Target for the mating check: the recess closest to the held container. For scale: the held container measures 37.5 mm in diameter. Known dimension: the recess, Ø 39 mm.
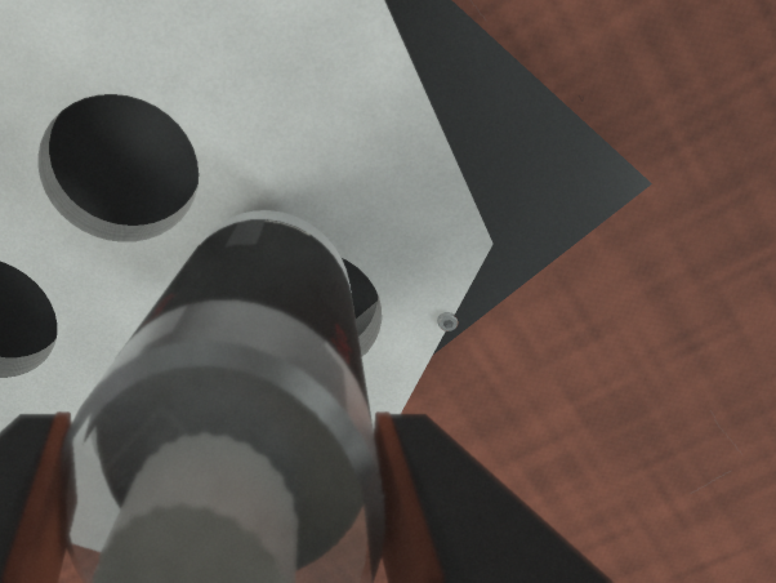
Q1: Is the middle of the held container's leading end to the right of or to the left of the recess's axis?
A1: left
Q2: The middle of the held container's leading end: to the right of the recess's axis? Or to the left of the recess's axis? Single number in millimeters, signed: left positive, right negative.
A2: 8.5
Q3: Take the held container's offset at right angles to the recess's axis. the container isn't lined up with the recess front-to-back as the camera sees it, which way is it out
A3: forward, toward the camera
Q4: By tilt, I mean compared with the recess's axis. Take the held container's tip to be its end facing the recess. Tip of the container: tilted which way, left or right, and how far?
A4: 3° to the right
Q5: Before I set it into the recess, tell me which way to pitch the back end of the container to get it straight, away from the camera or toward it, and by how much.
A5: Away from the camera by 19°
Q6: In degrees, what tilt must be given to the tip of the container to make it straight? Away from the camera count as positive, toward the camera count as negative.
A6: -19°
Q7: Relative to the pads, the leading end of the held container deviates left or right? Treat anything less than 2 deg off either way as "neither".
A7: right
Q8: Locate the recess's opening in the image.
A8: (303, 315)
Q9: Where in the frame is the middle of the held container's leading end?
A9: (267, 290)
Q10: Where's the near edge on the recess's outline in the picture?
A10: (303, 248)
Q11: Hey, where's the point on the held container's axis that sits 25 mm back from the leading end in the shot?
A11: (257, 331)
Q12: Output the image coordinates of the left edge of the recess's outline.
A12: (226, 313)
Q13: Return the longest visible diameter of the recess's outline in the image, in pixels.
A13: 156
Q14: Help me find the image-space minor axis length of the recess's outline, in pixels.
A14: 128
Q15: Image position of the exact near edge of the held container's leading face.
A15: (268, 217)
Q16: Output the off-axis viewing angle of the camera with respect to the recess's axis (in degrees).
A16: 38
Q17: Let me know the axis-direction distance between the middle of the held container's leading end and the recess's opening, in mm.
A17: 10.4
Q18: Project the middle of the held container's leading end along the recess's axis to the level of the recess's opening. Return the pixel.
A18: (268, 263)
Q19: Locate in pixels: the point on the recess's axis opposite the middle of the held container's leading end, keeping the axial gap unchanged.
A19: (304, 344)
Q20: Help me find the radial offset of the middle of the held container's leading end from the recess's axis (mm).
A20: 17.2
